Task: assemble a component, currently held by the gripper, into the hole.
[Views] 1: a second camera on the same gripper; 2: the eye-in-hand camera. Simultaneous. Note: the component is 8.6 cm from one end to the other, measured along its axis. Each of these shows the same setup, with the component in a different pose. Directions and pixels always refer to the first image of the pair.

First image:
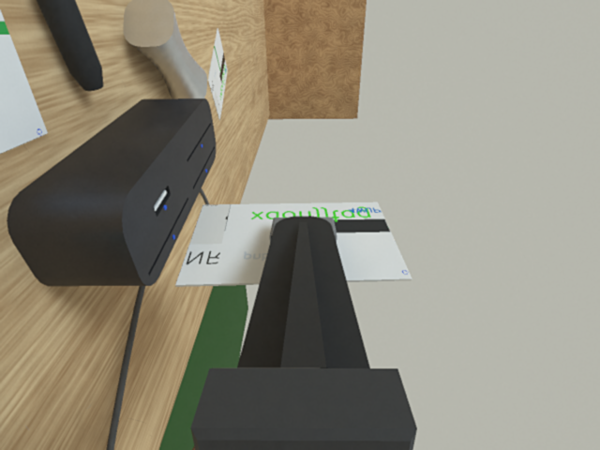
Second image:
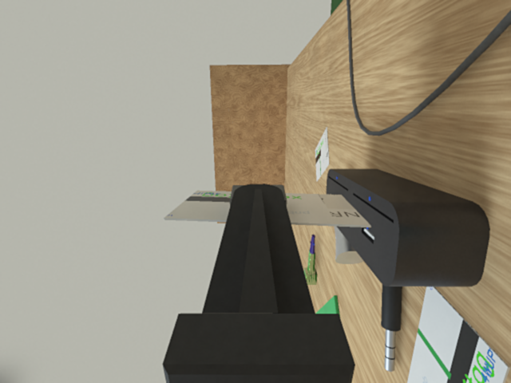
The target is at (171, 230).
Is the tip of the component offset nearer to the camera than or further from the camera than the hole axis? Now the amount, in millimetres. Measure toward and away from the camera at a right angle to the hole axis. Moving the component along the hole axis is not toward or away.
4.8 mm nearer
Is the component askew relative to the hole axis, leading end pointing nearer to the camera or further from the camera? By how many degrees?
3° nearer
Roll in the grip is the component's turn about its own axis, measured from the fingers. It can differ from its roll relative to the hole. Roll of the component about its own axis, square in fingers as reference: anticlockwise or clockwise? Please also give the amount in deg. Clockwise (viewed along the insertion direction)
11° anticlockwise
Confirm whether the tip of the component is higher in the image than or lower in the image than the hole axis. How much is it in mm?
3.8 mm lower
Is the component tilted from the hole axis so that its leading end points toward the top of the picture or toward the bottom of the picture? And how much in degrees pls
1° down
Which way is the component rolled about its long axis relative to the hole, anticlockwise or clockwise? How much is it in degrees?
1° clockwise
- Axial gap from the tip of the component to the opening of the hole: 10.3 mm

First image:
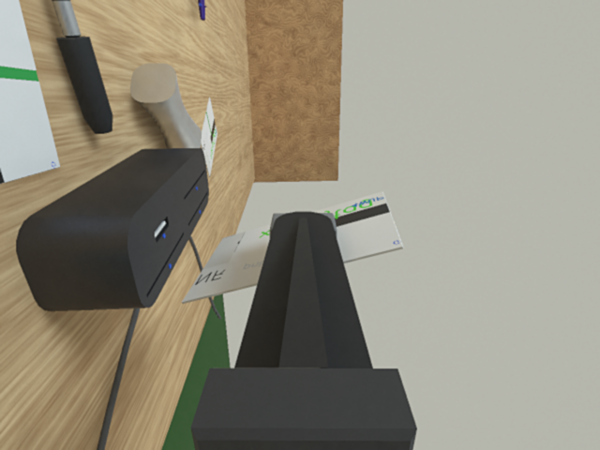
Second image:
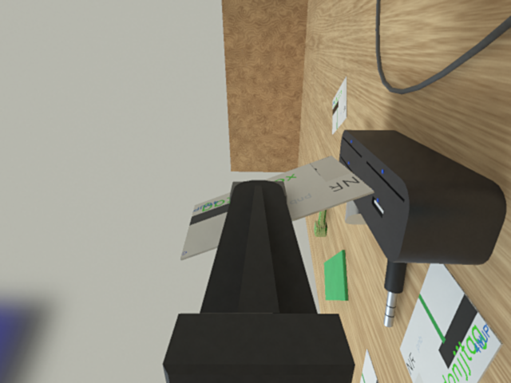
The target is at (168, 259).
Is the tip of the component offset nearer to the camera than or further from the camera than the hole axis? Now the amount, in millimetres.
1.6 mm further
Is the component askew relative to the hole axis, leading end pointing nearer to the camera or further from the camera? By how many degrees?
17° further
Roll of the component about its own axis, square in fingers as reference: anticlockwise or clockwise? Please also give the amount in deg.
1° anticlockwise
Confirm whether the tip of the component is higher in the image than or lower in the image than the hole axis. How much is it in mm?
3.4 mm lower
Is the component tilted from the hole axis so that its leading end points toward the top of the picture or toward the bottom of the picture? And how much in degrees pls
12° down
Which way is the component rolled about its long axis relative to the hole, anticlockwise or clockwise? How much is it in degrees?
1° clockwise
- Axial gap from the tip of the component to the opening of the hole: 16.4 mm

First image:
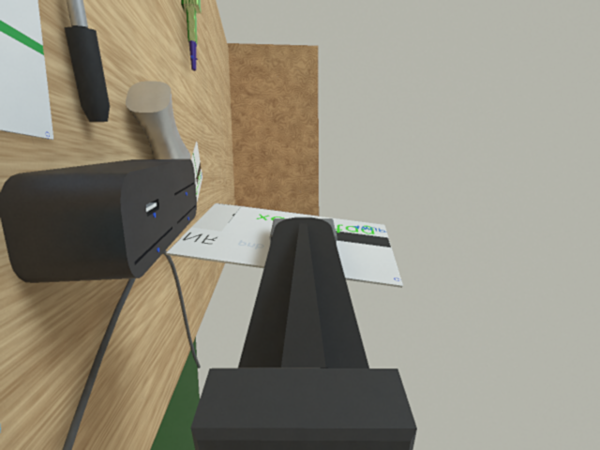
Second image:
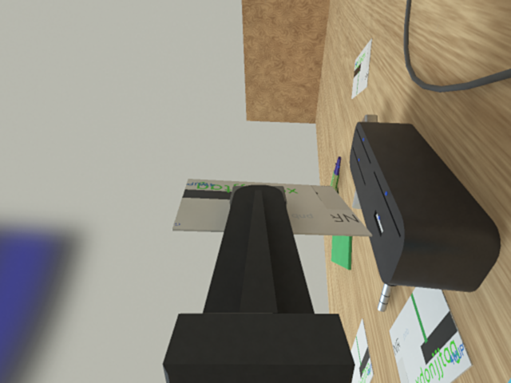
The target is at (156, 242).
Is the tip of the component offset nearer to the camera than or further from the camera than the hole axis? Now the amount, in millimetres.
1.1 mm nearer
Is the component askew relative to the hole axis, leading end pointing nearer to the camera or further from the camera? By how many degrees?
10° further
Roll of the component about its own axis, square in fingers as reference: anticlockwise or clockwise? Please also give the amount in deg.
1° clockwise
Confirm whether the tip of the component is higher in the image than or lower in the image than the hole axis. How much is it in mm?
7.2 mm higher
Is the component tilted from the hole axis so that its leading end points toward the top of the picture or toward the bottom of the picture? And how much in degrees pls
9° up
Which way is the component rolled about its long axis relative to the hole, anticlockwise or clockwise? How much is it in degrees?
11° anticlockwise
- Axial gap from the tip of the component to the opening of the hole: 16.4 mm

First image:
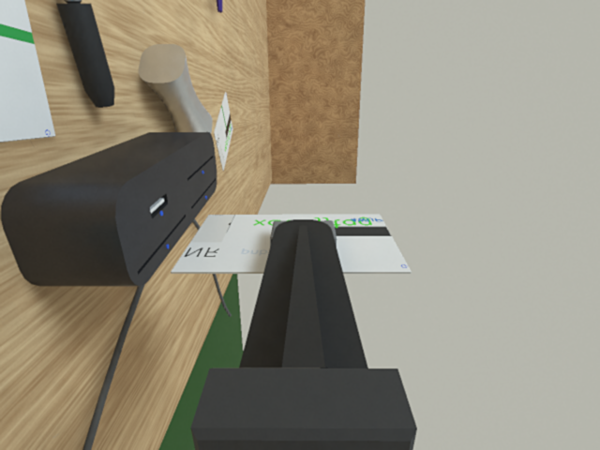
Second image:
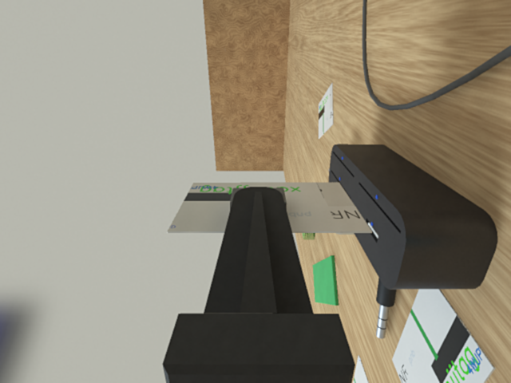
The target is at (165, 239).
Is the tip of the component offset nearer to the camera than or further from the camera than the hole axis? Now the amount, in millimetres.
0.0 mm
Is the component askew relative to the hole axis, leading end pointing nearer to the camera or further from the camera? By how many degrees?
0°
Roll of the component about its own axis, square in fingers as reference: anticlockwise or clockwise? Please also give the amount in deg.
0°
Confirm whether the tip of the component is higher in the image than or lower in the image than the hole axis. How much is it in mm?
0.0 mm
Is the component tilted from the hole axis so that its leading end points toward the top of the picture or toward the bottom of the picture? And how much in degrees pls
0°
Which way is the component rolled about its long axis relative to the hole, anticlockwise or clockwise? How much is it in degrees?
0°
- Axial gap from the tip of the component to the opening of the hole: 11.7 mm
